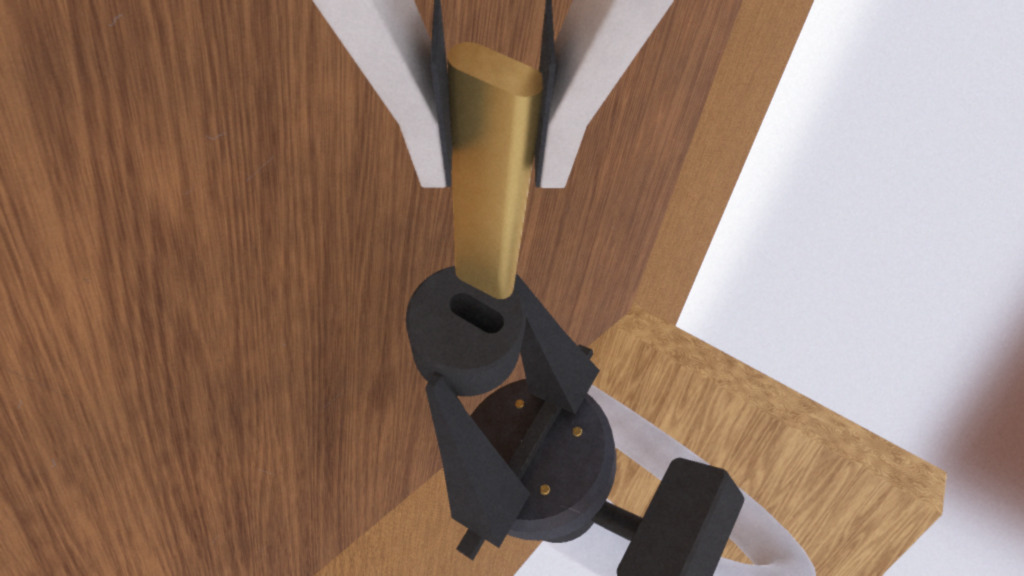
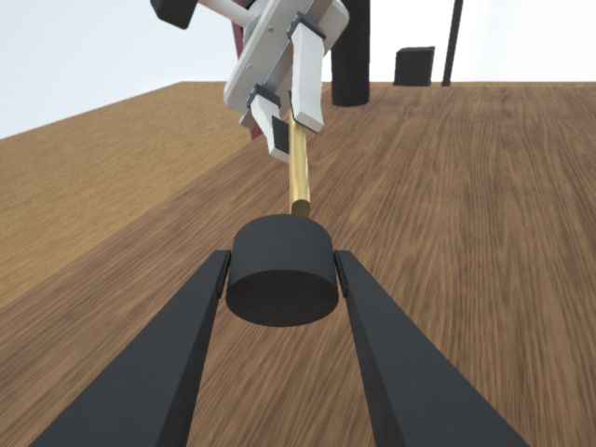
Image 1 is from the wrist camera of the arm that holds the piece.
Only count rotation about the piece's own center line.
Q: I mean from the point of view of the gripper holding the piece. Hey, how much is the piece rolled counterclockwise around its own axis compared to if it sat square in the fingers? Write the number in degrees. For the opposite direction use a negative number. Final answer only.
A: -30
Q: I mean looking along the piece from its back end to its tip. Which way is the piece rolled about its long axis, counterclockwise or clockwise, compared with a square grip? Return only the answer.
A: clockwise
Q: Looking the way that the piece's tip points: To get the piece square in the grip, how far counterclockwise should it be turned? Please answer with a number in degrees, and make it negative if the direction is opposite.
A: 30
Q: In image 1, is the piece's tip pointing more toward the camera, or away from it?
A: away
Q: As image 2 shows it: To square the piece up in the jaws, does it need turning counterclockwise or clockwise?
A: clockwise
